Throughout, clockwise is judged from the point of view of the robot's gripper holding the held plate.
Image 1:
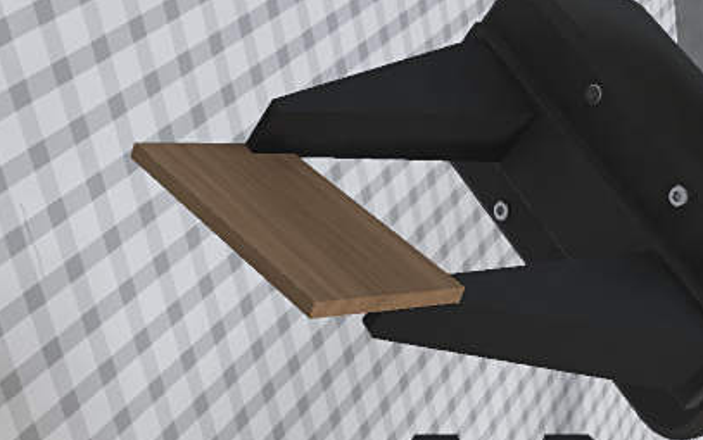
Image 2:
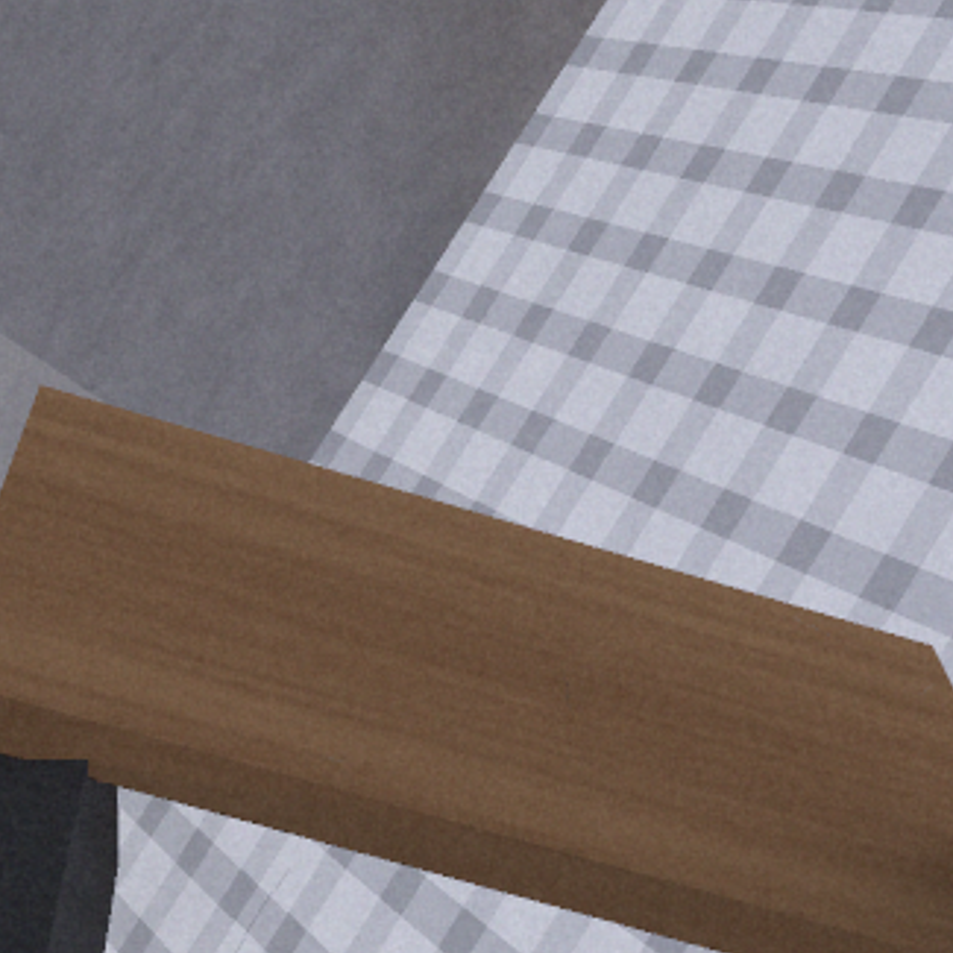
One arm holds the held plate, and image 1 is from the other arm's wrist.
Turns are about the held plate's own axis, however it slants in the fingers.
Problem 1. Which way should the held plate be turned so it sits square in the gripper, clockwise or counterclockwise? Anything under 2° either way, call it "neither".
counterclockwise
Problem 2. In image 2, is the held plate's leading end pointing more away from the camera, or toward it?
away
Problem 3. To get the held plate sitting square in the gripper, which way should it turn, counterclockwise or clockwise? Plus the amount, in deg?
counterclockwise, 17°
